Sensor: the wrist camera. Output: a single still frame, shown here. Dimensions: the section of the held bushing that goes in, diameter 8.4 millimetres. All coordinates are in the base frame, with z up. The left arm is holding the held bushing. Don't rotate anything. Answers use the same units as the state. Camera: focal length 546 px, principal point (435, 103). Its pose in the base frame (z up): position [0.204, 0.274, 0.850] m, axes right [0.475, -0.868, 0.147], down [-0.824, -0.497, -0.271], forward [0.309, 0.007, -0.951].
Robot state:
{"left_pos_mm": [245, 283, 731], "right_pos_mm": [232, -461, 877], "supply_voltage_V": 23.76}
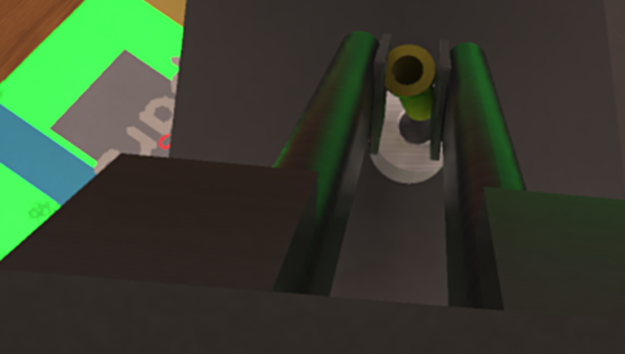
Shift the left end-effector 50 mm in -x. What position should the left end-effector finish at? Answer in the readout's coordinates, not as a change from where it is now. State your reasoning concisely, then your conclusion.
Now at [245, 283, 731]
Move by [-50, 0, 0]
x: 245 - 50 = 195
y: 283 + 0 = 283
z: 731 + 0 = 731
Answer: [195, 283, 731]

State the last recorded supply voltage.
23.76 V
